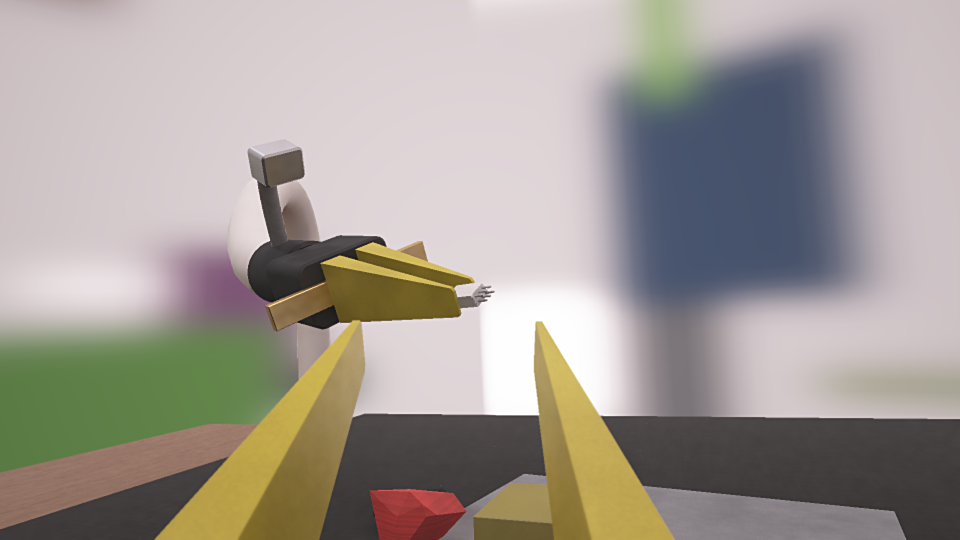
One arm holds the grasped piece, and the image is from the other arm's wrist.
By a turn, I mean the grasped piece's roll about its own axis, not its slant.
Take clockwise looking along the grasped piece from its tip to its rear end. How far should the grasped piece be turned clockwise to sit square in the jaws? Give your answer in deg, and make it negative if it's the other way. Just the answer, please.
18.6
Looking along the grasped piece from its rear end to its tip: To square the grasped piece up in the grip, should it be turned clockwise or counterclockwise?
counterclockwise
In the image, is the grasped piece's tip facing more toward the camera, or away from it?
toward
